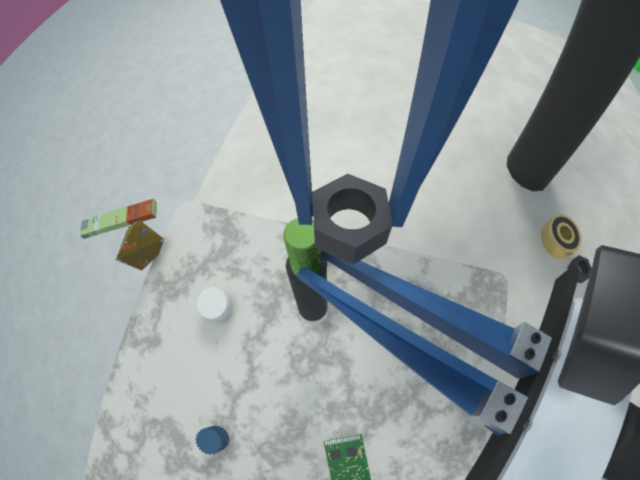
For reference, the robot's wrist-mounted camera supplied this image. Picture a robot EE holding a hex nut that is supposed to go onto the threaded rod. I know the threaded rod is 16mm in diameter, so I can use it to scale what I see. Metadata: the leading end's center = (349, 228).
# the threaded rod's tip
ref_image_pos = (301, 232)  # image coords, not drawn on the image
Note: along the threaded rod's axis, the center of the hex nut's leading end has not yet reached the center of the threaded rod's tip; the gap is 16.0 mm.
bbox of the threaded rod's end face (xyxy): [284, 217, 318, 248]
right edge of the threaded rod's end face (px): (318, 232)
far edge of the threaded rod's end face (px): (301, 217)
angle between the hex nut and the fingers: 0°
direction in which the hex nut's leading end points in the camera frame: [0.02, 0.47, 0.88]
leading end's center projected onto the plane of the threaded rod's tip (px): (347, 247)
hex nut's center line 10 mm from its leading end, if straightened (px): (351, 213)
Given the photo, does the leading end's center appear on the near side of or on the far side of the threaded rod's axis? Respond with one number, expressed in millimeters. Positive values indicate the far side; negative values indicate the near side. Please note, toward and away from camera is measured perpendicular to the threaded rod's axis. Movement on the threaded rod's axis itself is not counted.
-8
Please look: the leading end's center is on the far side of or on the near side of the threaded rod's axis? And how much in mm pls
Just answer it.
8 mm to the near side
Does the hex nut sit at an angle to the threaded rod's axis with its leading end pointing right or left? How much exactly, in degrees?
0°
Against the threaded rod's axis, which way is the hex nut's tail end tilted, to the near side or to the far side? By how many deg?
0°
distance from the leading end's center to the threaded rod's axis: 20 mm
